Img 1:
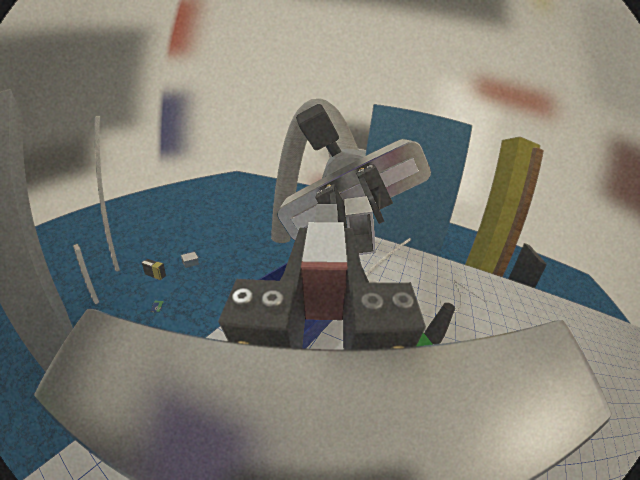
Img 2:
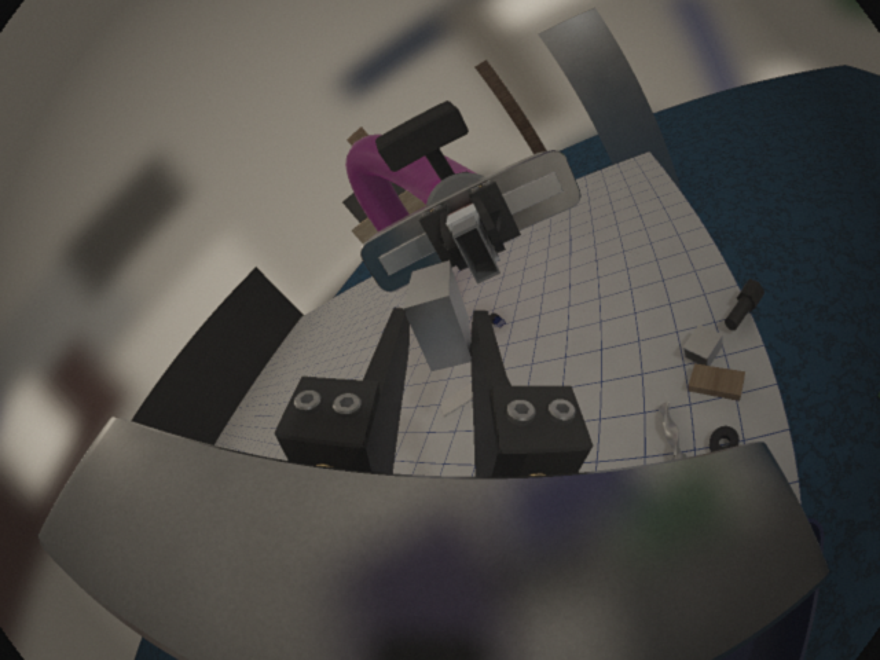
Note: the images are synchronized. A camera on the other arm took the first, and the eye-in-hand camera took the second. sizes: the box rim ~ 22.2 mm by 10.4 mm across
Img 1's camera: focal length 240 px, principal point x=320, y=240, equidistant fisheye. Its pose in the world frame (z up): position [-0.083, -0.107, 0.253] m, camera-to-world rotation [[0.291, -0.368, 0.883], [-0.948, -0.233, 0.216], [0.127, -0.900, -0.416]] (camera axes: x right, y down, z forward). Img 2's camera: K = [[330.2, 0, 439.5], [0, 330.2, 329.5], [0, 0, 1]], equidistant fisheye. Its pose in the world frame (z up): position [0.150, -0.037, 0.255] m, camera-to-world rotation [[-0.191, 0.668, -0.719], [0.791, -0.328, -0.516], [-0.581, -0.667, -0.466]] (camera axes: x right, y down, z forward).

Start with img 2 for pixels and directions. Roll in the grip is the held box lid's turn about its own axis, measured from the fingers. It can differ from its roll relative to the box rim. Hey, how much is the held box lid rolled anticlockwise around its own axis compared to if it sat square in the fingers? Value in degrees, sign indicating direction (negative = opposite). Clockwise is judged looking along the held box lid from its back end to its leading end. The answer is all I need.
+20
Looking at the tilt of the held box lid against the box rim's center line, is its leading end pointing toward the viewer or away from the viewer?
toward
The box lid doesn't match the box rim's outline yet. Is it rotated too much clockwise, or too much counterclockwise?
It's rotated too much clockwise.
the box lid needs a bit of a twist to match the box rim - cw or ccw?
ccw
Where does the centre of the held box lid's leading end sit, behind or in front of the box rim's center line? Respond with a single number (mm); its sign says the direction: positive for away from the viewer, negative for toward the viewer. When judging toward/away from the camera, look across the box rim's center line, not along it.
+16
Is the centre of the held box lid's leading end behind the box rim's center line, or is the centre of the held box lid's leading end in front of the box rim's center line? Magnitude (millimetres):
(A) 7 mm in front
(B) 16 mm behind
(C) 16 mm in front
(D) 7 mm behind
B
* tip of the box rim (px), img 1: x=326, y=222
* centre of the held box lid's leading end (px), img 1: x=361, y=234
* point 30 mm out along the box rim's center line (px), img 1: x=327, y=200
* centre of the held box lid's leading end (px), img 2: x=441, y=295
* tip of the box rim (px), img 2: x=477, y=254
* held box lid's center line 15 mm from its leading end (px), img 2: x=440, y=314
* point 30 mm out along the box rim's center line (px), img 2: x=482, y=278
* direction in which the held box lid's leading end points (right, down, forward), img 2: [0.03, -0.55, 0.84]
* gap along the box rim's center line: 2 mm
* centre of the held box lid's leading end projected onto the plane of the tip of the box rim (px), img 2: x=441, y=293
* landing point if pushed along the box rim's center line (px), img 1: x=361, y=236
